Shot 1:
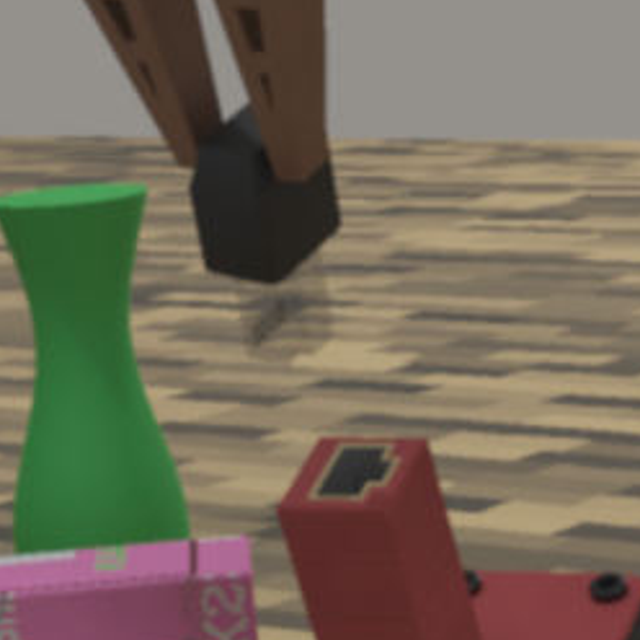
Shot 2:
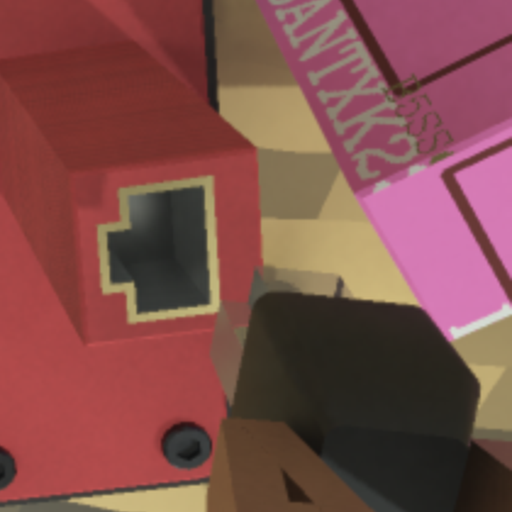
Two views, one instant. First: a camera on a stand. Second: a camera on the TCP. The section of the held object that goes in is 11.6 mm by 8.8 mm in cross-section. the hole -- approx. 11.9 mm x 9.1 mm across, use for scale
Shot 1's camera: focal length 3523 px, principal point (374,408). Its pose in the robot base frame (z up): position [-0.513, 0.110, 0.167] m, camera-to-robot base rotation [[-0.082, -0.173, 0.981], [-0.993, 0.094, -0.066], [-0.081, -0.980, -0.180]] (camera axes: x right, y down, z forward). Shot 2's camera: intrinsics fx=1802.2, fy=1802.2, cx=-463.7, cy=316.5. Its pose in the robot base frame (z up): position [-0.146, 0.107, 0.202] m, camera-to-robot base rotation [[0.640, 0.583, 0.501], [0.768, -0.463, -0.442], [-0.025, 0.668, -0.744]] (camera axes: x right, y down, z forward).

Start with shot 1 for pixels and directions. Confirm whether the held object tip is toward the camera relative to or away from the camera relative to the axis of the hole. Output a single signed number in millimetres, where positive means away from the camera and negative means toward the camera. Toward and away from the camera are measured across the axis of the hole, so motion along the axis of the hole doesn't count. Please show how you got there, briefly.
Shot 1: leading end at (290,341), hole at (351,471)
Shot 2: leading end at (282,333), hole at (169,250)
Let g be the gap along the axis, d the offset away from shot 1's camera, and s the offset to the right in shot 1
s ≈ -3.1 mm
In shot 1 it looks 19.6 mm out along the axis: 0.85 g + 0.53 d = 19.6
In shot 2 it looks 11.0 mm out along the axis: 0.37 g + 0.93 d - 0.02 s = 11.0
Solving: g = 20.9 mm, d = 3.4 mm
Answer: 3.4

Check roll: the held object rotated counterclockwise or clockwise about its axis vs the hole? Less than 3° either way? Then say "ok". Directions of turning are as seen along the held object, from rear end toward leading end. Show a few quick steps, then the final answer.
Across its leading end, its midline runs from (265,335) to (317,347)
Matched to the hole, that would run from (261,338) to (320,343)
So it's rolled about 13° clockwise
Answer: clockwise

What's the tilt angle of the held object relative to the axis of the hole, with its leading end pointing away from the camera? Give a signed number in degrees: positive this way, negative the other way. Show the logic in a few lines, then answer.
Leading end at (290,341)
30 mm back along its center line: (256,153)
If it were straight, that would be at (236,154)
The difference has a component of 4.0 px toward the camera
At about 3.34 px/mm, that's 4.0 / 3.34 = 1.2 mm
Its rear end leans asin(1.2 / 30) = 2° that way, so its leading end points away from the camera
Answer: 2

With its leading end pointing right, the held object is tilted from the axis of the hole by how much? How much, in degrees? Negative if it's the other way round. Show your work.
Leading end at (290,341)
30 mm back along its center line: (256,153)
If it were straight, that would be at (236,154)
The difference has a component of 19.4 px right
At about 7.44 px/mm, that's 19.4 / 7.44 = 2.6 mm
Its rear end leans asin(2.6 / 30) = 5° that way, so its leading end points left
Answer: -5
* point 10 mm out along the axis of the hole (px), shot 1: (334,412)
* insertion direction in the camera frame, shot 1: [0.23, 0.83, 0.52]
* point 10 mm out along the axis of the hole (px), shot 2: (195,283)
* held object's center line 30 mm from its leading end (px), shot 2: (364,488)
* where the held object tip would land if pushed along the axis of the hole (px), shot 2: (218,259)
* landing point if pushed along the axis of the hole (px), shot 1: (326,464)

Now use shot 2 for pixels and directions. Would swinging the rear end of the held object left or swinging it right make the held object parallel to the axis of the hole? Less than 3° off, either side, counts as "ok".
right

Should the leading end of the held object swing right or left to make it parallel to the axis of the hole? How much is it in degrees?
left, 5°

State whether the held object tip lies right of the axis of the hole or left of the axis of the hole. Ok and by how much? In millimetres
right, 4.6 mm
